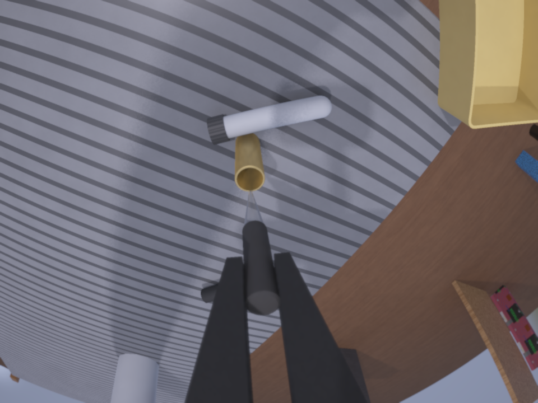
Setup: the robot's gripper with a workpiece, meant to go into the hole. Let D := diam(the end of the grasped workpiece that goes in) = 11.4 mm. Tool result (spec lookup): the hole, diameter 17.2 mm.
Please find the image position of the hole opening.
(249, 179)
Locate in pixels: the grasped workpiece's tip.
(250, 192)
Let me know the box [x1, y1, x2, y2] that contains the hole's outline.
[236, 167, 263, 190]
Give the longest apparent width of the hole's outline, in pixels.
27
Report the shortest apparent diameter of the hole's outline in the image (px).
23
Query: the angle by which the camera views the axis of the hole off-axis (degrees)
31
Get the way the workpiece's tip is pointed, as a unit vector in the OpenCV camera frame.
[-0.10, -0.42, 0.90]
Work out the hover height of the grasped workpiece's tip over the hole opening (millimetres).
1.2
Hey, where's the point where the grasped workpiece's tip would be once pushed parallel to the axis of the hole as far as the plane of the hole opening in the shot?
(250, 191)
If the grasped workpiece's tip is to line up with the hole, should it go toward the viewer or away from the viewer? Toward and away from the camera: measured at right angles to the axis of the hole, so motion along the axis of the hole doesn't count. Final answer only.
toward
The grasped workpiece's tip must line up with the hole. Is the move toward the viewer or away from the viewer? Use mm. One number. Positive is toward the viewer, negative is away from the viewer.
9.1
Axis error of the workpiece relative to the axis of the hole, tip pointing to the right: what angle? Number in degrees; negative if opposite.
-1
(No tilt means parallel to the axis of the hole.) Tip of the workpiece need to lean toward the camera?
Yes
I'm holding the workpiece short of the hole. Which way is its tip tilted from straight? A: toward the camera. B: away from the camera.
B
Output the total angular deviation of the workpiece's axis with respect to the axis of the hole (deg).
11
